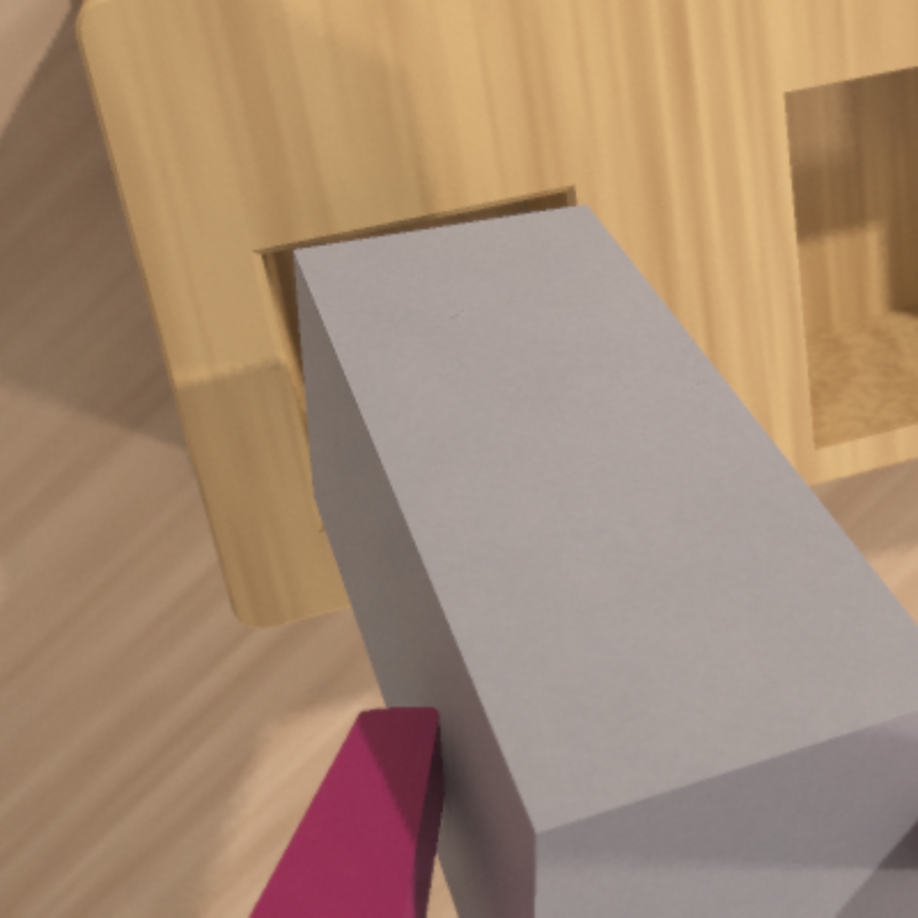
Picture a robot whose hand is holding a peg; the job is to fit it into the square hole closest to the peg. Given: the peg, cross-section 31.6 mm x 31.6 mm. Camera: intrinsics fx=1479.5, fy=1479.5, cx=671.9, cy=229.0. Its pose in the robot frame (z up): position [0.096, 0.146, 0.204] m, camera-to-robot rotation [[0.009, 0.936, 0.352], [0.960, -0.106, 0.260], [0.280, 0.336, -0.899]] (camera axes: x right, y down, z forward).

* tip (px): [448, 351]
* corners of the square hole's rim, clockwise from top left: [261, 257], [567, 194], [606, 454], [324, 524]
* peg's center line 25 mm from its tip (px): [521, 489]
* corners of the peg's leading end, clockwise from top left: [293, 250], [586, 204], [580, 437], [313, 495]
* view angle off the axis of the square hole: 26 degrees
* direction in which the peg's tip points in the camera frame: [-0.40, -0.47, 0.79]

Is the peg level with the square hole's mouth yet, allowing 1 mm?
no
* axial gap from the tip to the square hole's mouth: 15 mm
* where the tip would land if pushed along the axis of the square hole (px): [430, 300]

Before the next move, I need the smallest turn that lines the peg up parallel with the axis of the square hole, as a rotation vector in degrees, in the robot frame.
[7, -9, 0]

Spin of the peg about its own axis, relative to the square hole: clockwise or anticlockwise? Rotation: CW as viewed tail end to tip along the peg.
clockwise

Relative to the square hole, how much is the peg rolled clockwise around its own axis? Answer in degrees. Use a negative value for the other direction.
7

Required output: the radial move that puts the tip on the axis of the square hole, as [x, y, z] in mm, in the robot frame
[8.3, 1.1, 0.0]

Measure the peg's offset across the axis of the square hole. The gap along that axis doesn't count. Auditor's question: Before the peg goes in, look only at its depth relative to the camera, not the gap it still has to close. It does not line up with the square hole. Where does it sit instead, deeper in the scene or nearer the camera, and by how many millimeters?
Nearer the camera, 8 mm

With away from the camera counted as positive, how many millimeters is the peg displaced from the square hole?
-8 mm

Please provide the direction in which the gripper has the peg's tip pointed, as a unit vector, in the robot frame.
[-0.16, -0.13, -0.98]

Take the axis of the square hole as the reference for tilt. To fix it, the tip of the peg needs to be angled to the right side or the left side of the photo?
It needs to be angled to the right side.

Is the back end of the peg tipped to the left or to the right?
right

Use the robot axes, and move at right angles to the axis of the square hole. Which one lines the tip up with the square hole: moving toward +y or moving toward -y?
+y

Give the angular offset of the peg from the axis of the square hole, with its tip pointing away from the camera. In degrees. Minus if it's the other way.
-11

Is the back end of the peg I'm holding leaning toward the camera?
No.
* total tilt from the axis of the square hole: 12 degrees
